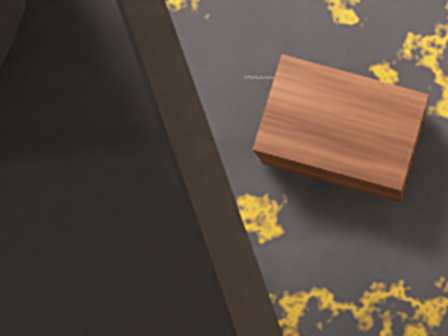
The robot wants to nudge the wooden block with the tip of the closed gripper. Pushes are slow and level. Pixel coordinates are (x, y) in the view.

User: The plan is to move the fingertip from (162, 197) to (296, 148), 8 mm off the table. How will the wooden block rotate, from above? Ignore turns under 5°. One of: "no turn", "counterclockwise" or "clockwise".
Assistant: no turn
